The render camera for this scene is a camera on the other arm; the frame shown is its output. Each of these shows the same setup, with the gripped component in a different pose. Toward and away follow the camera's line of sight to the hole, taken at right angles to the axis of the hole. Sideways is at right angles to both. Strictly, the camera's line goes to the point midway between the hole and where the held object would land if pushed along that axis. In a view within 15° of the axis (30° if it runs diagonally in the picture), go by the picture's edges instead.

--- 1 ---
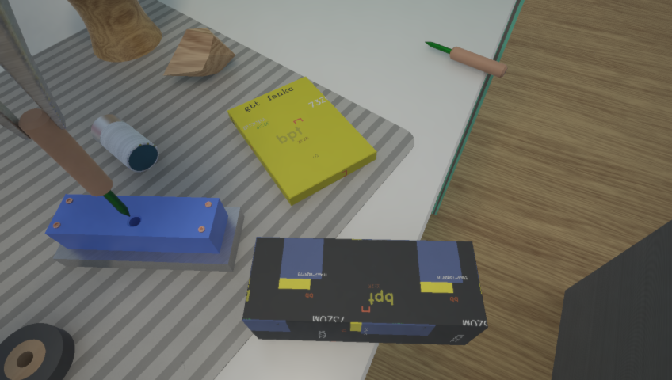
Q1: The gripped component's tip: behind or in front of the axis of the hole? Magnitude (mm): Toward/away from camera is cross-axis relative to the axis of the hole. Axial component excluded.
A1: 0.0 mm
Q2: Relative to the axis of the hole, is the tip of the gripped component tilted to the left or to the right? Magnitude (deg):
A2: 0.0°
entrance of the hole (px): [134, 220]
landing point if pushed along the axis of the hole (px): [134, 220]

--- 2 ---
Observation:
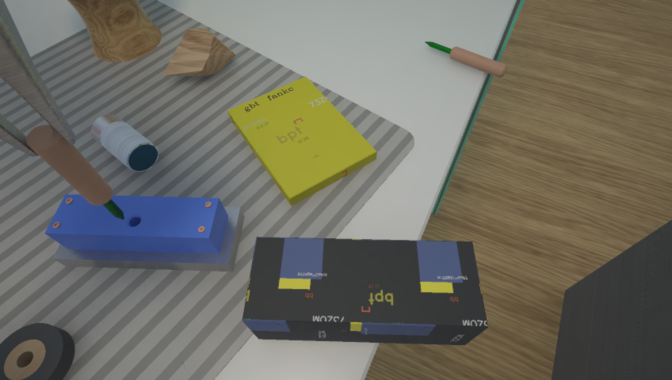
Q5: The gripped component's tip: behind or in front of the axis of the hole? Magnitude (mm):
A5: 0.9 mm in front
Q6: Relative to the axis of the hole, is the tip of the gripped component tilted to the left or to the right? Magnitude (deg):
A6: 0.8° left
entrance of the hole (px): [134, 220]
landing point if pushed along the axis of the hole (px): [130, 225]

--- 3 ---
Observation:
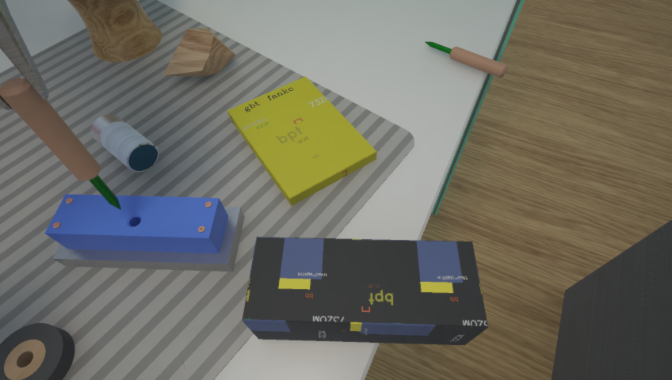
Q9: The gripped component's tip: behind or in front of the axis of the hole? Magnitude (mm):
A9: 0.3 mm in front
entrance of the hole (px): [134, 220]
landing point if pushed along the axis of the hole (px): [133, 222]
